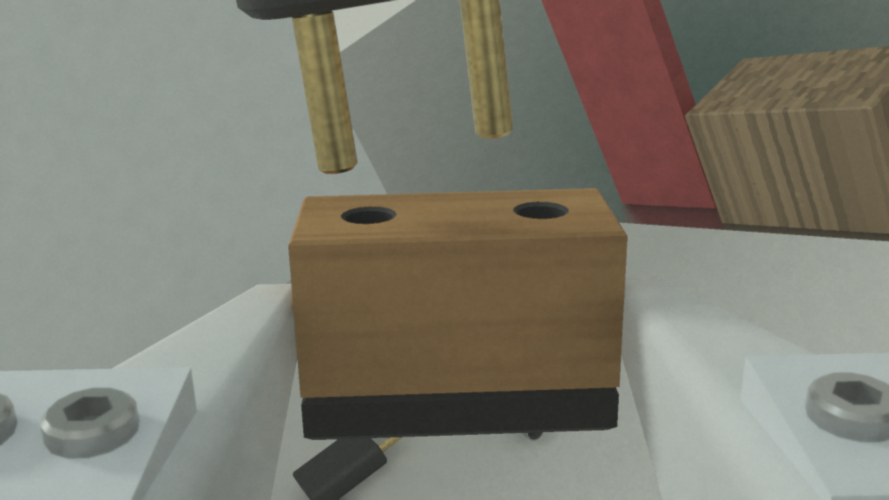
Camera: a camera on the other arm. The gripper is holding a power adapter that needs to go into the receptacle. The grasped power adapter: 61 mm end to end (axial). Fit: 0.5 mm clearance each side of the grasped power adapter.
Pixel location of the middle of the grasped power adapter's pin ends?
[419, 151]
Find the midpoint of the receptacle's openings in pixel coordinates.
[454, 212]
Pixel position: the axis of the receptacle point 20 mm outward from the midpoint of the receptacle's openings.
[452, 28]
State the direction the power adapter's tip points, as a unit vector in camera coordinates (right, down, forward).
[0.13, 0.94, 0.32]
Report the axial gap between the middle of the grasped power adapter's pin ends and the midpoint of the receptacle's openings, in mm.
5.9 mm
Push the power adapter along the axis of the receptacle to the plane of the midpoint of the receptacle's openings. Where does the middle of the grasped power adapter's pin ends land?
[420, 202]
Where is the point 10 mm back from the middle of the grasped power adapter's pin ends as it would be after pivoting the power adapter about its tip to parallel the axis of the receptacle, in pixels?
[416, 62]
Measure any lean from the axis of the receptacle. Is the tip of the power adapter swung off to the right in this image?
Yes.
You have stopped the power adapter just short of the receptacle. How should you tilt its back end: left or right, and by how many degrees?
Right, 6.2°
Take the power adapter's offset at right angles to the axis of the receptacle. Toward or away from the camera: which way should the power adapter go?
Toward the camera
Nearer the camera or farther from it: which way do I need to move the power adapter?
Nearer the camera.
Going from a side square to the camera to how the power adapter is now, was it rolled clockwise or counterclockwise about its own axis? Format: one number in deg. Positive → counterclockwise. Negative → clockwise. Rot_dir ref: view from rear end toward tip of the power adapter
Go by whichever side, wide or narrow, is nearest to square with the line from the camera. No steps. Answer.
20.2
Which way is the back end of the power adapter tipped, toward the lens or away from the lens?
Away from the lens
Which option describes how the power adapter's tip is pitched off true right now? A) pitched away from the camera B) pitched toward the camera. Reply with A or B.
B
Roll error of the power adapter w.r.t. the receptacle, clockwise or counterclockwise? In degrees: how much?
Counterclockwise, 21.4 degrees
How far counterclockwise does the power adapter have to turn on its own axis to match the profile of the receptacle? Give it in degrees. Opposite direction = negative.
-21.4
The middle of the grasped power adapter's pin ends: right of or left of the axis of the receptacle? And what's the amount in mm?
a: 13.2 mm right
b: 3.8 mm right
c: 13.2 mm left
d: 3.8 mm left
d
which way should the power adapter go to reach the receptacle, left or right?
right
